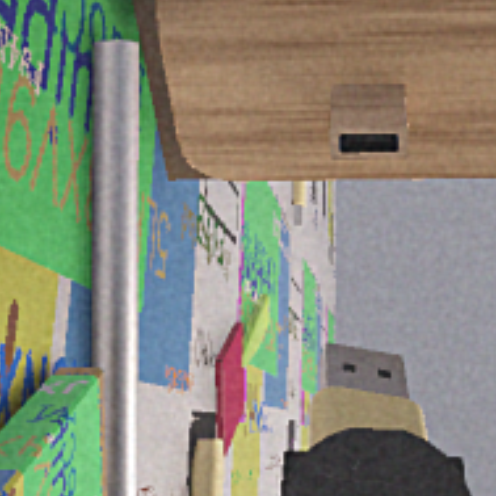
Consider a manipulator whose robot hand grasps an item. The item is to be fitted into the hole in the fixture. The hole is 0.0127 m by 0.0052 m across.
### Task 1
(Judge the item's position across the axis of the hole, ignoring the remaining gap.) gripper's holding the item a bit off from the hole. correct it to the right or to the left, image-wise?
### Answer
to the right
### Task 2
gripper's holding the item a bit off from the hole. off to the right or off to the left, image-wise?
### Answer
to the left
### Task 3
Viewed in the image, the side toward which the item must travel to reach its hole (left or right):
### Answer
Right
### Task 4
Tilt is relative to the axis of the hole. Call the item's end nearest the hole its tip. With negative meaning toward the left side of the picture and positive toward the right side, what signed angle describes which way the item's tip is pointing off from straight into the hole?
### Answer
-4°
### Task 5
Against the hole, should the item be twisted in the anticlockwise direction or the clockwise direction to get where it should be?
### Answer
anticlockwise
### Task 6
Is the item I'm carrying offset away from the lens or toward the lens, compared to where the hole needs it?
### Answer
It's offset toward the lens.
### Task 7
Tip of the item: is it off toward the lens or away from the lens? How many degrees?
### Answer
Away from the lens, 19°
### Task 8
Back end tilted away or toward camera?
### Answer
toward
